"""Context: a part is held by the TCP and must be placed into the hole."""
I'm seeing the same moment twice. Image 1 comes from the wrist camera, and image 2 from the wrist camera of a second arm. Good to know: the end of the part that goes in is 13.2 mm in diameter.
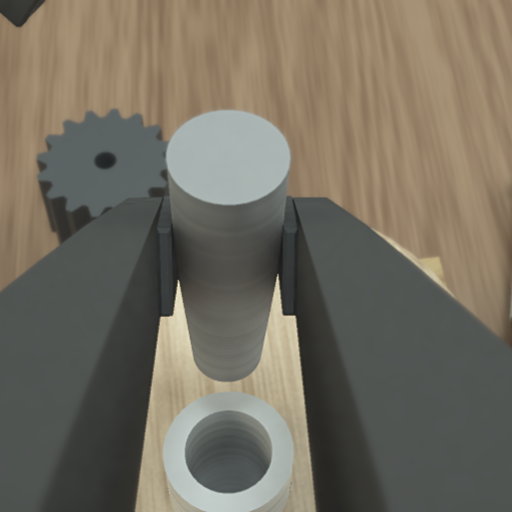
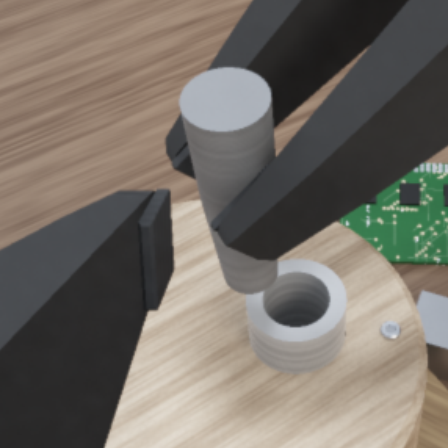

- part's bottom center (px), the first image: (227, 351)
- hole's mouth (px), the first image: (228, 451)
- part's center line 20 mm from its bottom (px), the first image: (227, 277)
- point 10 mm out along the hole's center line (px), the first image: (227, 424)
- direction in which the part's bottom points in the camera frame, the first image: [-0.04, 0.59, 0.80]
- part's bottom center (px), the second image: (251, 272)
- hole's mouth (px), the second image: (296, 299)
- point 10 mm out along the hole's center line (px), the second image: (295, 269)
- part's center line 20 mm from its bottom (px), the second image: (240, 203)
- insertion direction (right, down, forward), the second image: [-0.04, 0.64, 0.77]
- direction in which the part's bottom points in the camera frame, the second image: [0.00, 0.63, 0.77]
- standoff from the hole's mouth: 15.4 mm
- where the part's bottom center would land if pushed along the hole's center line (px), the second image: (255, 318)
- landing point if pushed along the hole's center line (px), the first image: (228, 396)
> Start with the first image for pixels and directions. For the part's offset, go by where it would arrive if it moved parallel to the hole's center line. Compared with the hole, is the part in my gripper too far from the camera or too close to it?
It's too far from the camera.
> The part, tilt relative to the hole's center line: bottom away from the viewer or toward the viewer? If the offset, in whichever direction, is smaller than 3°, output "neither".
neither
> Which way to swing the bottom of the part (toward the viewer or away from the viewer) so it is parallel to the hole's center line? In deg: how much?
away, 2°
